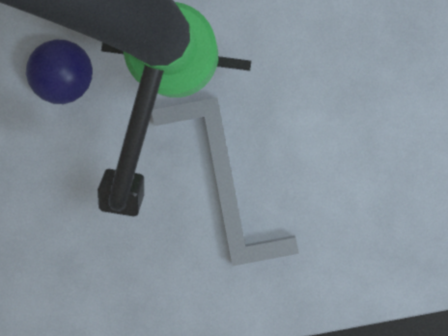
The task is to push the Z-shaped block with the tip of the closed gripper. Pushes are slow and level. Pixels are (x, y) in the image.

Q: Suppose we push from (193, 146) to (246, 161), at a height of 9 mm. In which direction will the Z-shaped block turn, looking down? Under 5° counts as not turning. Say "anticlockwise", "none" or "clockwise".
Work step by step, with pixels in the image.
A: In the image, it goes mostly right.
The center of mass is at (225, 181).
The push's line passes above the center of mass.
Pushing right, above the center of mass, turns it clockwise.
Answer: clockwise
